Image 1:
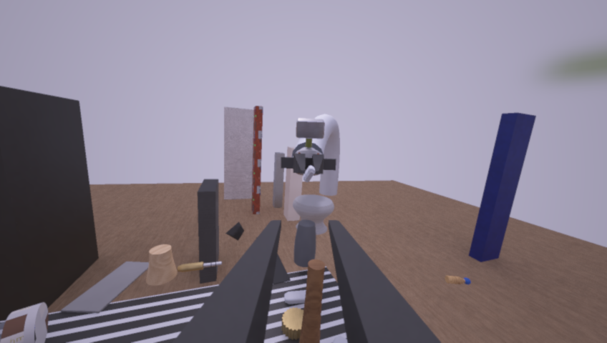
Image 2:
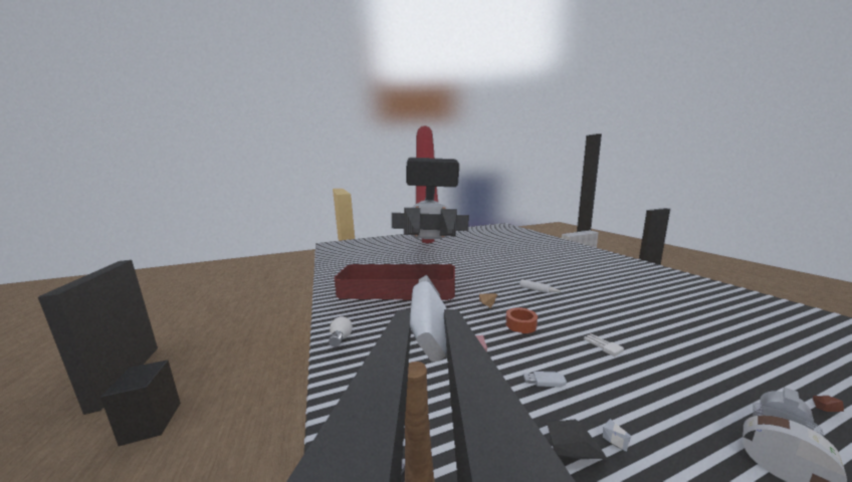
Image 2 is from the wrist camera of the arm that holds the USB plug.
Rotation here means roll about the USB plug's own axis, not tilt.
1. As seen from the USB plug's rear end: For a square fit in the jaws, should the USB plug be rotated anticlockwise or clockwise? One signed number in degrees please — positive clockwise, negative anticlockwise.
32

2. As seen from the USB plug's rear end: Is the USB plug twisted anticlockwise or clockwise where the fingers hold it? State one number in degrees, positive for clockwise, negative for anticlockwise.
-32

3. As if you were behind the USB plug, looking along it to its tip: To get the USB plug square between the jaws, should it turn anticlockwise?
no
